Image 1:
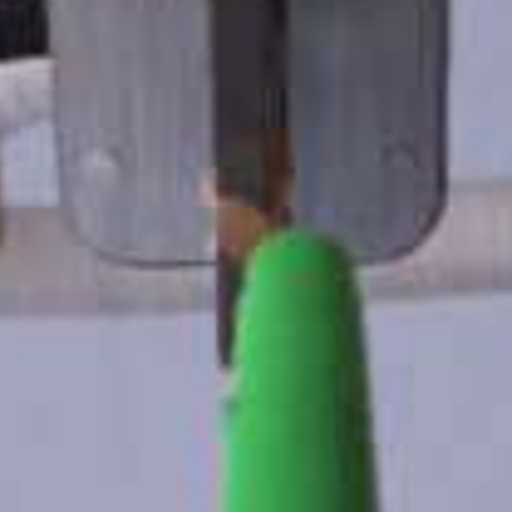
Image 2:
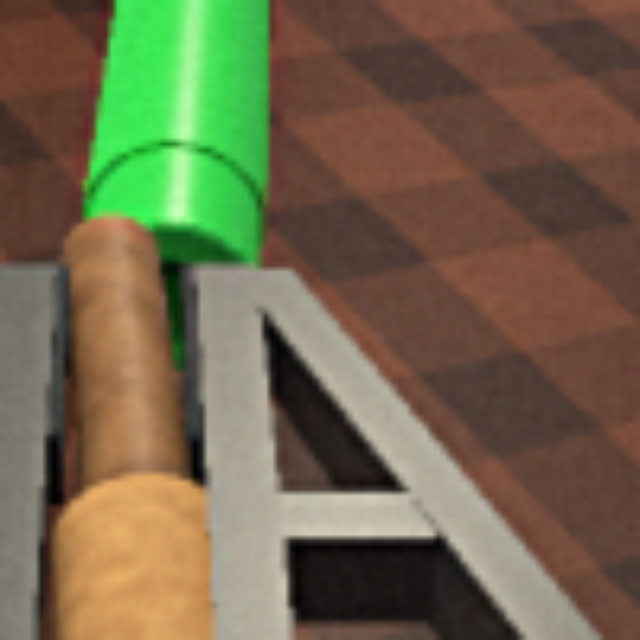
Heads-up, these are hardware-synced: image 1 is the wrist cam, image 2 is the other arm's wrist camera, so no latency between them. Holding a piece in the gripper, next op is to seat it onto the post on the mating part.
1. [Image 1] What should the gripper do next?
Tilt the piece's rear end 7 degrees toward the top of the picture, pivoting on its leading end. Shift the piece 5.3 mm to the left and 3.2 mm toward the top of the picture. Then guide it straight on.
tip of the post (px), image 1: [243, 234]
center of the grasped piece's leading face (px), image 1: [301, 279]
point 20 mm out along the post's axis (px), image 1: [239, 289]
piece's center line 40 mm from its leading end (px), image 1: [300, 496]
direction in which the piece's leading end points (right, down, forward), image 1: [0.07, -0.55, 0.83]
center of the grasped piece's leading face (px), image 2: [167, 301]
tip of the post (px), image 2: [110, 256]
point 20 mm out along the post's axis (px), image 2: [90, 88]
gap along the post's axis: 3.7 mm
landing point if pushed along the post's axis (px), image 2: [173, 337]
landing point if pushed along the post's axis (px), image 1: [300, 269]
